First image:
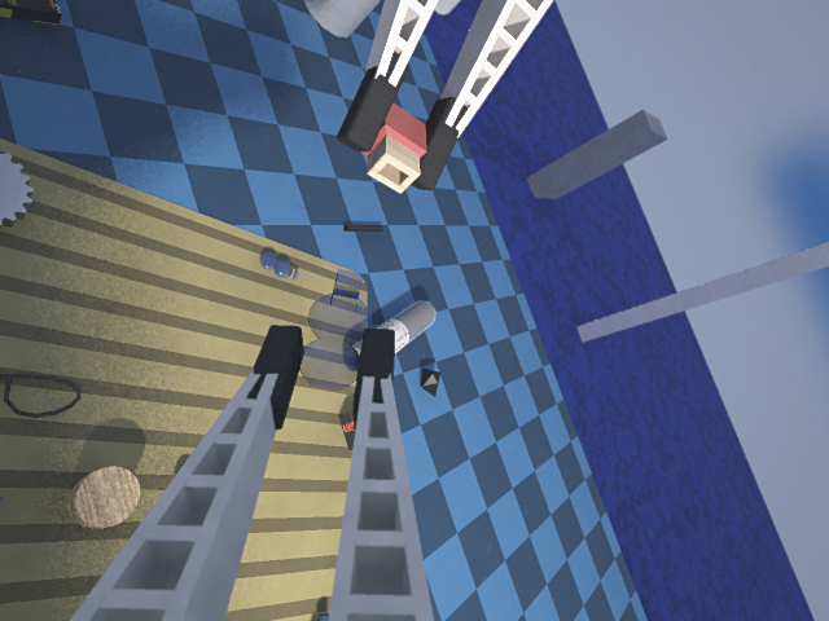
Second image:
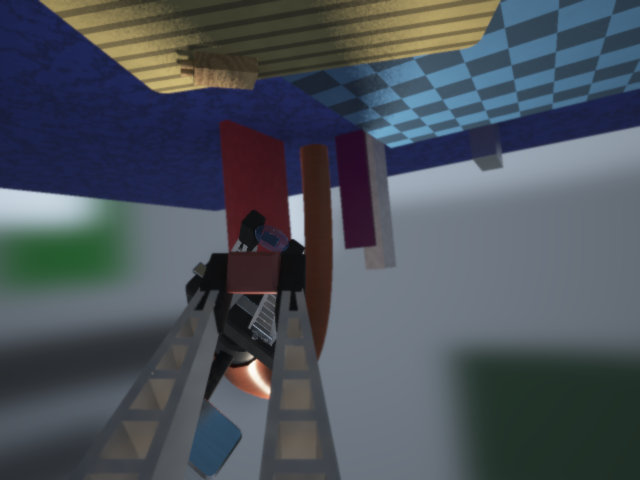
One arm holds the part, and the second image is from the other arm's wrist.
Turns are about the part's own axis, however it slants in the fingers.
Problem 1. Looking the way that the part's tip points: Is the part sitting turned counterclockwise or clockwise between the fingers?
Clockwise
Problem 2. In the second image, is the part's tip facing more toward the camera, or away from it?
Toward
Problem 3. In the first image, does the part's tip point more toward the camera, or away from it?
Away
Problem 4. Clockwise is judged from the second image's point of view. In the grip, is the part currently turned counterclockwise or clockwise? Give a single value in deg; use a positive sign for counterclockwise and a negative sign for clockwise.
7
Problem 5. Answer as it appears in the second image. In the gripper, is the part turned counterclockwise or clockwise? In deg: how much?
Counterclockwise, 7°
